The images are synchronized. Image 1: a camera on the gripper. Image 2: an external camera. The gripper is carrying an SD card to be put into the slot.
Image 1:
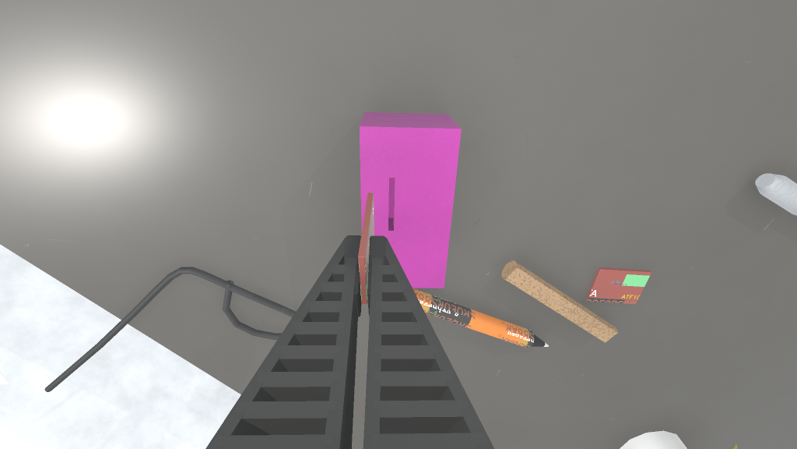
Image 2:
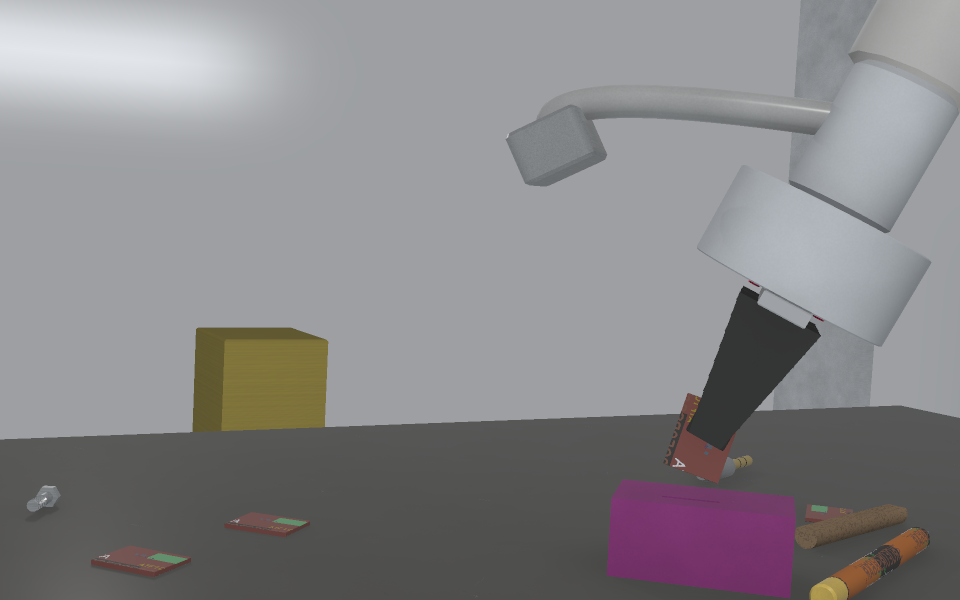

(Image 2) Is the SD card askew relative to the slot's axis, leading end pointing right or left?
Left
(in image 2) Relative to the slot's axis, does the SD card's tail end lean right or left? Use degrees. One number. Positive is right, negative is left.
15.1
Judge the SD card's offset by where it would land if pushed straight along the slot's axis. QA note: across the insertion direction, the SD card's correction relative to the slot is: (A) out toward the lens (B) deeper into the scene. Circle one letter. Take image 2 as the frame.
B
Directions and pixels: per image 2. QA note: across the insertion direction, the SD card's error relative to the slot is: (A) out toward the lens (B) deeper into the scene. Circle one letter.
A
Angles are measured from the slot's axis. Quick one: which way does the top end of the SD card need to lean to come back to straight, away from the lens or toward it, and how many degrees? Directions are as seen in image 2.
Away from the lens, 3.6°
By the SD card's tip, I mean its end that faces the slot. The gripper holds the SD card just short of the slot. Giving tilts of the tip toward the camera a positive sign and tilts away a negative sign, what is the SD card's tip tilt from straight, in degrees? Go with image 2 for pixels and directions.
-3.6°
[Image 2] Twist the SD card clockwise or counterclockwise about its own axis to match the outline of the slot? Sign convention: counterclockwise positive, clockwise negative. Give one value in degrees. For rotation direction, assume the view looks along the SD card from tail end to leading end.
0.0
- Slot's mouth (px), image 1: (391, 205)
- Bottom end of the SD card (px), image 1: (371, 217)
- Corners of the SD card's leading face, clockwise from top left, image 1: (367, 192), (373, 192), (374, 239), (369, 239)
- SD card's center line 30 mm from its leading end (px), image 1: (363, 277)
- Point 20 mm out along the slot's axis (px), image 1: (392, 226)
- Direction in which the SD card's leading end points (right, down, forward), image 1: [0.03, -0.67, 0.74]
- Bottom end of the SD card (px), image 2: (690, 473)
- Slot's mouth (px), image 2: (690, 499)
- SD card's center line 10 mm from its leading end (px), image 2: (698, 451)
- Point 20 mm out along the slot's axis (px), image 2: (693, 453)
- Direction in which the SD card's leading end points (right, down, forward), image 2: [-0.29, 0.94, 0.17]
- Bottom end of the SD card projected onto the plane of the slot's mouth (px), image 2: (688, 503)
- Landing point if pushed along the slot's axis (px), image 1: (372, 203)
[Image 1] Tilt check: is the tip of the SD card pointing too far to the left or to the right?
right
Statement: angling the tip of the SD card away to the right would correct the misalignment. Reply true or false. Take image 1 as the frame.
false
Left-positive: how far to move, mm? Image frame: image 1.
-8.0 mm
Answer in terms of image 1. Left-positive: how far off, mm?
8.0 mm
